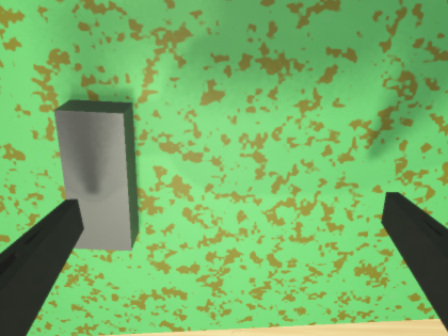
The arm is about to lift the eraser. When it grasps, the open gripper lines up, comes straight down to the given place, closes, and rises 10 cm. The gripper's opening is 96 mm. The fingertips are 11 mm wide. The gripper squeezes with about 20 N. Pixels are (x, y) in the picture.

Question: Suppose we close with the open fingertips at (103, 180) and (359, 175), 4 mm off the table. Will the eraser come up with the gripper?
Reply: No.
